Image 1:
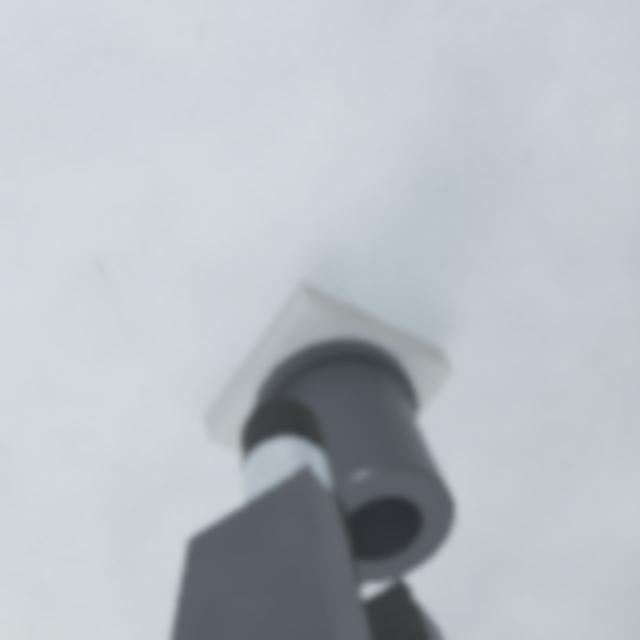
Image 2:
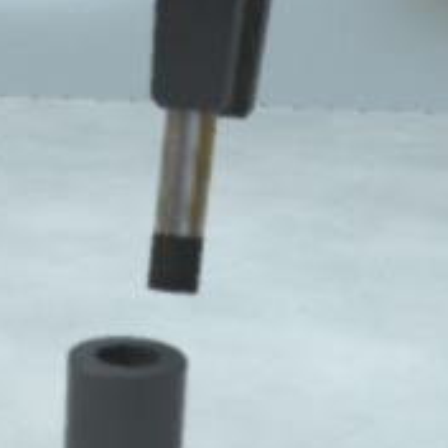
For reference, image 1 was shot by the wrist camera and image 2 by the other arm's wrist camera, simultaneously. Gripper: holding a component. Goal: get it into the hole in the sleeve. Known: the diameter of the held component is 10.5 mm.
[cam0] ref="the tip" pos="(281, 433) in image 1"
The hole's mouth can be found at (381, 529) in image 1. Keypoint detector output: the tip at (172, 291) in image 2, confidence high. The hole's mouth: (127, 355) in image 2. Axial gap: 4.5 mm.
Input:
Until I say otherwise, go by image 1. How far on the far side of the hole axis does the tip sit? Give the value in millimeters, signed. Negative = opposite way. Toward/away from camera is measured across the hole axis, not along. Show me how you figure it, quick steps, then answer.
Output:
Image 1: tip at (281, 433), hole at (381, 529)
Image 2: tip at (172, 291), hole at (127, 355)
Let g be the gap along the axis, d the offset away from image 1's camera, and s the offset to the right in image 1
s ≈ -8.2 mm
In image 1 it looks -16.2 mm out along the axis: 0.69 g + 0.72 d + 0.02 s = -16.2
In image 2 it looks 13.4 mm out along the axis: 0.94 g - 0.28 d - 0.2 s = 13.4
Solving: g = 4.6 mm, d = -26.7 mm
Final answer: -26.7

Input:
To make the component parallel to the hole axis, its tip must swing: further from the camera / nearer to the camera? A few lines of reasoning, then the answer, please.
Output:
If it were straight, the component would be seen about 39° from end-on
It's seen about 27° from end-on
Its rear end leans 39 - 27 = 12° nearer to the camera, so its tip points further from the camera
Final answer: nearer

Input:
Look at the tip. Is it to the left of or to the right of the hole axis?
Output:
left
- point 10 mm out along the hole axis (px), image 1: (400, 575)
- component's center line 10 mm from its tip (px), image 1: (285, 470)
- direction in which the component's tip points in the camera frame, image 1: [-0.02, -0.24, 0.97]
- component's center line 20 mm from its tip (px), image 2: (182, 192)
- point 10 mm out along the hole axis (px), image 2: (130, 304)
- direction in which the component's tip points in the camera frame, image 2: [-0.10, 0.99, 0.09]
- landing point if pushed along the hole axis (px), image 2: (171, 312)
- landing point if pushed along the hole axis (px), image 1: (274, 413)

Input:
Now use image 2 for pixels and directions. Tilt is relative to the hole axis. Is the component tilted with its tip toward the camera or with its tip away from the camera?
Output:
It's tilted 13° with its tip toward the camera.

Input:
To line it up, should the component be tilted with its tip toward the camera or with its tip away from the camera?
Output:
Tilt it 13° with its tip away from the camera.

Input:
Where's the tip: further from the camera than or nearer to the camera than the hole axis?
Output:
further

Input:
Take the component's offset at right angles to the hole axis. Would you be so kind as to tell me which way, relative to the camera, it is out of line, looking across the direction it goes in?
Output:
Away from the camera
